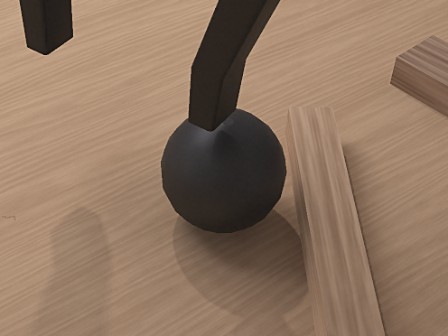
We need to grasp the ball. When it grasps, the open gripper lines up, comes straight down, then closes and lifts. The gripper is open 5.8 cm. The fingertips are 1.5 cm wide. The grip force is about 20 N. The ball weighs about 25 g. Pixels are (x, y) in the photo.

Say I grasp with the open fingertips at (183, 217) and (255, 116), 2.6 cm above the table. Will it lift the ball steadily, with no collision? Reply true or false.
true
